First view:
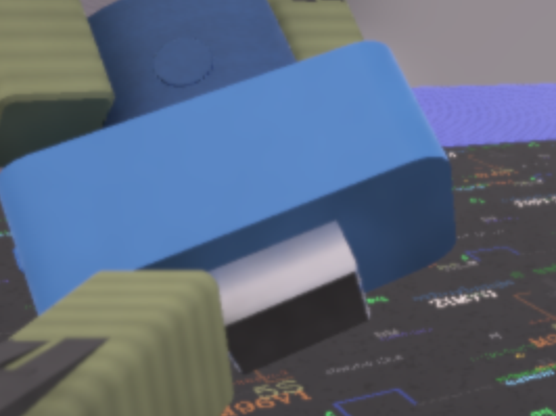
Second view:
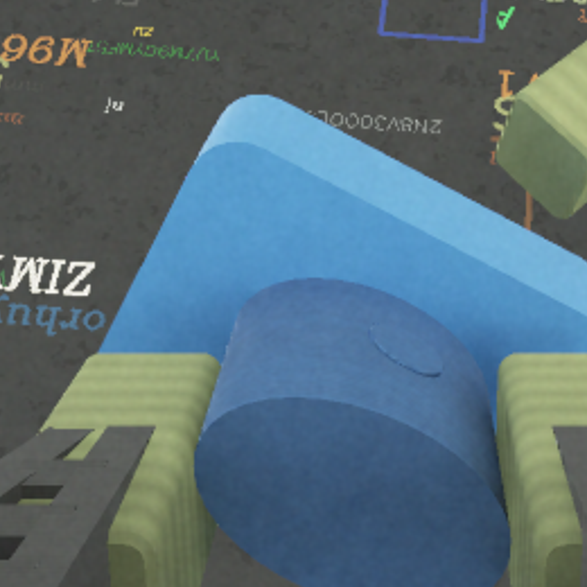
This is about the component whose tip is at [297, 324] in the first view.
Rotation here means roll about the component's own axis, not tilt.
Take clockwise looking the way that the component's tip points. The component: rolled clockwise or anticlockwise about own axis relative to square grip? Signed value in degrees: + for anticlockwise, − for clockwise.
-29

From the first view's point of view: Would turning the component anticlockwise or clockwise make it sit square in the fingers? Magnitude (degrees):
clockwise, 29°

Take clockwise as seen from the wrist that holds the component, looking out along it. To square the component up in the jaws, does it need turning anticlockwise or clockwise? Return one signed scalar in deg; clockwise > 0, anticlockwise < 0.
-29

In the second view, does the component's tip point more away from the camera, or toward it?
away
